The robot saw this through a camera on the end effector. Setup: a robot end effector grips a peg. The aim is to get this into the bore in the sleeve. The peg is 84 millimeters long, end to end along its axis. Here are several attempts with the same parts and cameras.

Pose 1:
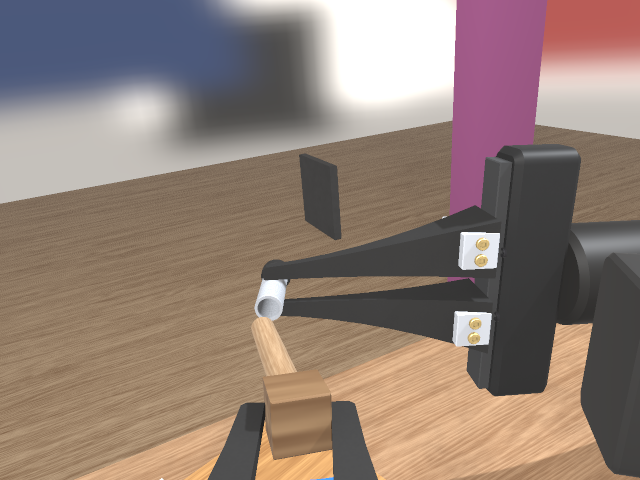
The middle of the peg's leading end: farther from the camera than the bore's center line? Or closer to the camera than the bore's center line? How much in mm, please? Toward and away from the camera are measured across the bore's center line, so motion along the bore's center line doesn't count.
Farther, 3.0 mm
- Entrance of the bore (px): (268,308)
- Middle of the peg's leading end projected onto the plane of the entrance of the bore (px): (265,314)

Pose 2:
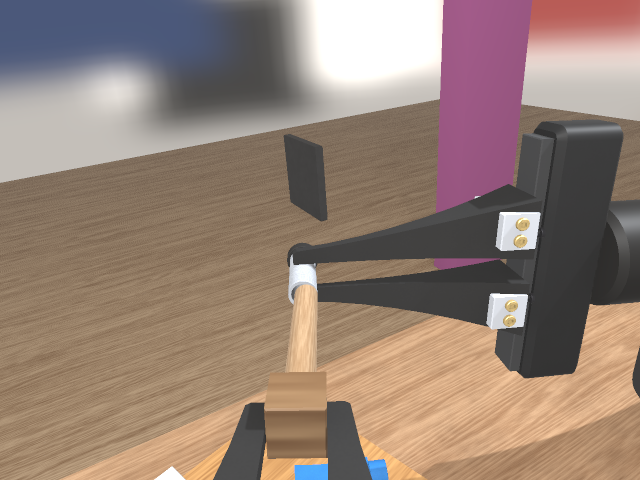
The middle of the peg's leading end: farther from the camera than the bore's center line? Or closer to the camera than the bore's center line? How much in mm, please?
Closer, 0.9 mm
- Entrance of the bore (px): (302,294)
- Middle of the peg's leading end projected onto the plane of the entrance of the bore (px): (306,292)

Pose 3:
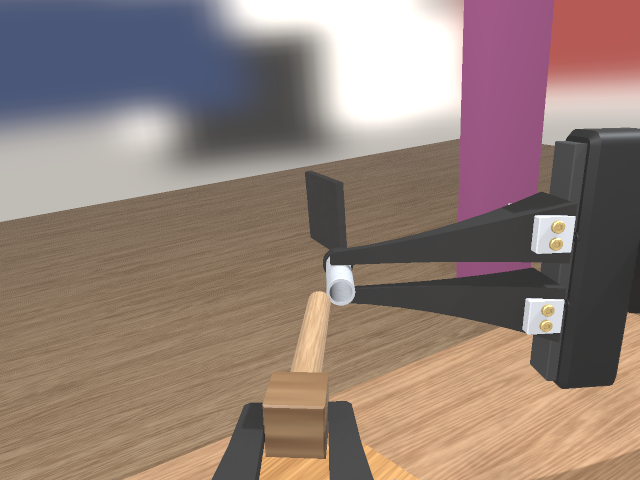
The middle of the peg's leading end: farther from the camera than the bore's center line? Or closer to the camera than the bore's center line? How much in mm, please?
Farther, 1.2 mm
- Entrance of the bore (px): (340,292)
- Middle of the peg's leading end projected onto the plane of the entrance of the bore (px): (319,295)

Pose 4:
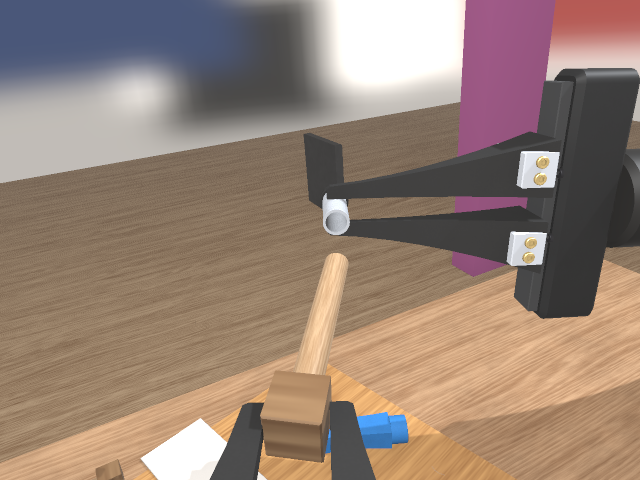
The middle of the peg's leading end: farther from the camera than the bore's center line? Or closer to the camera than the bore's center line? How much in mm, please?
Farther, 6.8 mm
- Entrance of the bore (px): (336,222)
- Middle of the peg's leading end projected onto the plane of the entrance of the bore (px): (334,236)

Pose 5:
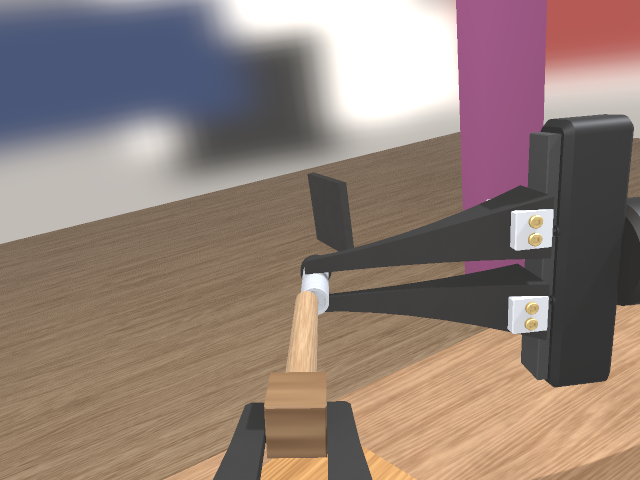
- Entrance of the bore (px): (314,301)
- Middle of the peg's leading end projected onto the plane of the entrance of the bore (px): (306,301)

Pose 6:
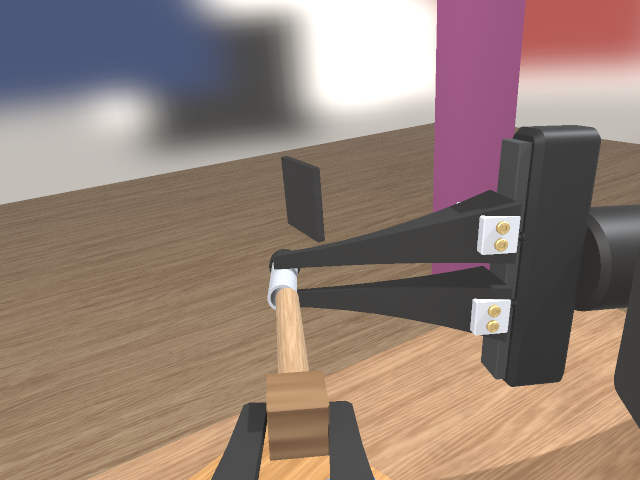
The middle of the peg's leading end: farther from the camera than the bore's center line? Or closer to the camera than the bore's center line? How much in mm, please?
Closer, 0.3 mm
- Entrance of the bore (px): (282,298)
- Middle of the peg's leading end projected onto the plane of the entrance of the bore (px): (287,297)

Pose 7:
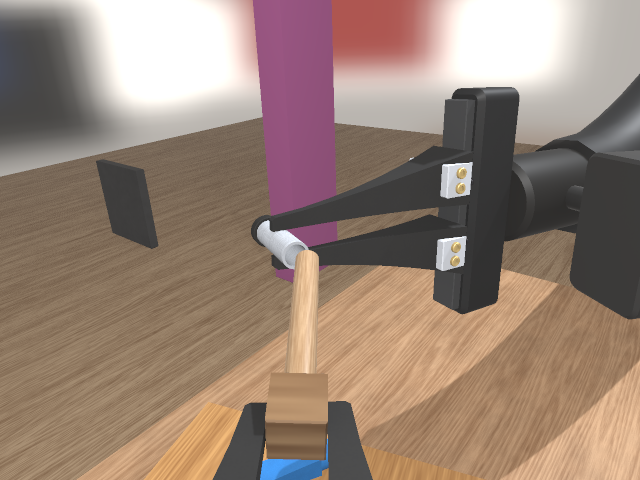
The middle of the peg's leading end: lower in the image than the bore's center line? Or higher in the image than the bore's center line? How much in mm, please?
Higher, 1.8 mm
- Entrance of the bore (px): (295,255)
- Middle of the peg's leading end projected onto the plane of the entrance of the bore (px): (296,251)

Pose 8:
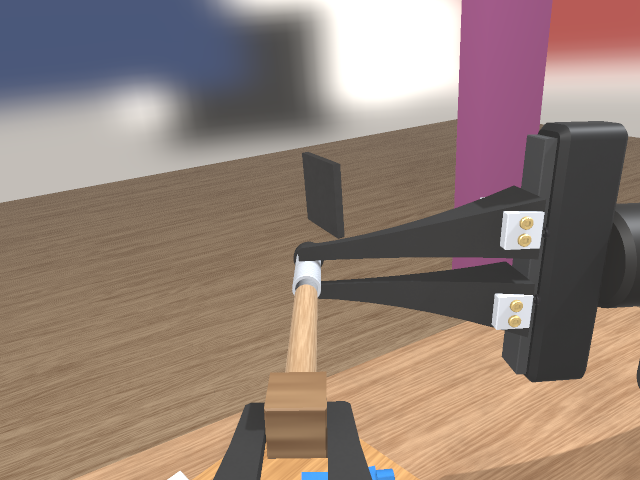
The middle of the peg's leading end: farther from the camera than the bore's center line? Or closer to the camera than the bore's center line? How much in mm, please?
0.0 mm
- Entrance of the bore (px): (306,289)
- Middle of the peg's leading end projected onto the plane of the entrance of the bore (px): (306,289)
